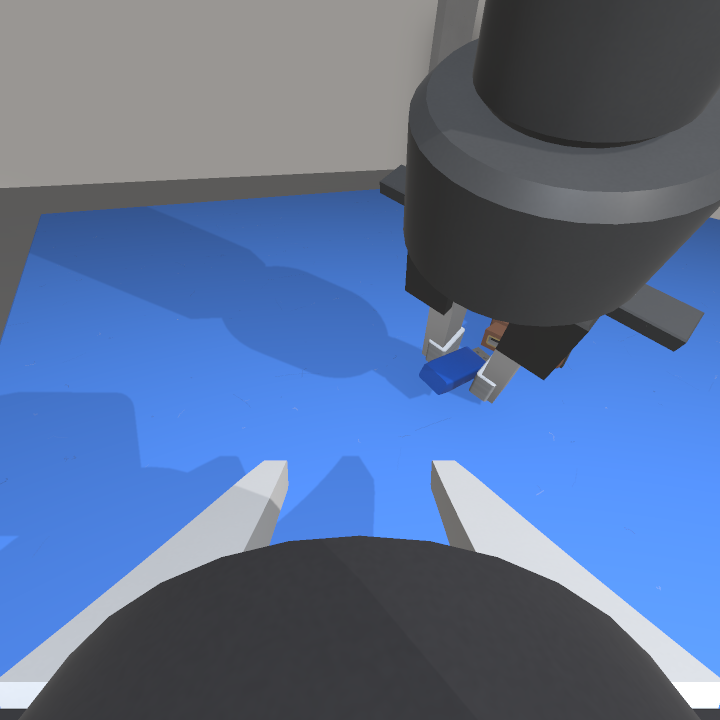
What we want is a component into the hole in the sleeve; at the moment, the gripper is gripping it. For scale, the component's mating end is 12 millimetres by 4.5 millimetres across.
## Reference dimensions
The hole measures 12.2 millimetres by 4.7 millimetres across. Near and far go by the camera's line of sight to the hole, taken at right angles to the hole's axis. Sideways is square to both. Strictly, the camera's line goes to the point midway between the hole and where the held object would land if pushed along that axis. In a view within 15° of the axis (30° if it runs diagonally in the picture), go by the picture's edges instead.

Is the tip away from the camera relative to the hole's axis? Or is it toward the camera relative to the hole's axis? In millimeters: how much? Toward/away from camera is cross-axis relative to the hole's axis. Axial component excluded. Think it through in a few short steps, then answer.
Tip at (484, 355), hole at (497, 343)
Gap along the axis ≈ 15.2 mm
Pushed straight in, it lands at (496, 346)
Its miss has a component of 1.9 px away from the camera
Scale that way ≈ 1.37 px/mm
Offset = 1.9 / 1.37 = 1.4 mm
Answer: 1.4 mm away

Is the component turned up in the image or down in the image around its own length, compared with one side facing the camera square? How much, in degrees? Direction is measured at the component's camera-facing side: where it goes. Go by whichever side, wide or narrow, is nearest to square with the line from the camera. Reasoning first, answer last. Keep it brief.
Across its tip, its midline runs from (476, 349) to (492, 362)
Square to the camera, that would run from (479, 346) to (488, 364)
So it's rolled about 27° up in the image
Answer: 27 degrees up

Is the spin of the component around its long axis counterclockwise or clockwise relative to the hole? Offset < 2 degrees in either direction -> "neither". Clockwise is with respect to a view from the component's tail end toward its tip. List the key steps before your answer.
Across its tip, its midline runs from (476, 349) to (492, 362)
Matched to the hole, that would run from (475, 350) to (493, 360)
So it's rolled about 12° clockwise
Answer: Clockwise

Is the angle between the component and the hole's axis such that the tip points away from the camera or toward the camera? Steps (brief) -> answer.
If it were straight, the component would be seen about 38° from end-on
It's seen about 33° from end-on
Its tail end leans 38 - 33 = 5° toward the camera, so its tip points away from the camera
Answer: Away

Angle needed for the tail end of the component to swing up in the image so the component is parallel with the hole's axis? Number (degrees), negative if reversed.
-7

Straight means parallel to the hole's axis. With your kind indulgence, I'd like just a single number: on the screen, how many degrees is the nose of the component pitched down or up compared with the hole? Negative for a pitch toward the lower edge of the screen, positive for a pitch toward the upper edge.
-7°

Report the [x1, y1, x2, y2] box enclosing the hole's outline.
[487, 336, 507, 351]

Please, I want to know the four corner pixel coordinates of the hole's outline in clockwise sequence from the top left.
(489, 336), (507, 345), (505, 351), (487, 342)

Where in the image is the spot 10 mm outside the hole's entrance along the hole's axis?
(489, 349)

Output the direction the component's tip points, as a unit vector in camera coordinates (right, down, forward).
[0.73, -0.24, 0.63]
